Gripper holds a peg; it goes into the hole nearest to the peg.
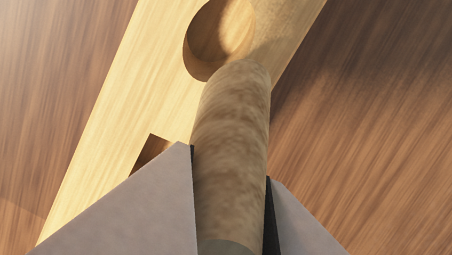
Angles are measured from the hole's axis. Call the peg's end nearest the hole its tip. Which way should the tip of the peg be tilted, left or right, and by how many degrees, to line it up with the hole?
Left, 6 degrees
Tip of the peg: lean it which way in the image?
Left
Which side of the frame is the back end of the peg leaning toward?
Left
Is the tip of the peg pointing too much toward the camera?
Yes
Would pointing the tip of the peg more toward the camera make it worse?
Yes
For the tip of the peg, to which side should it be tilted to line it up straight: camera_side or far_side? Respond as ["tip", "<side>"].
["tip", "far_side"]
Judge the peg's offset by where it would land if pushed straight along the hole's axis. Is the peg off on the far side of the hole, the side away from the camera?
Yes
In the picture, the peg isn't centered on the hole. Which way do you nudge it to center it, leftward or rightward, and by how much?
Leftward, 3.7 mm
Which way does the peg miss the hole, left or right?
right
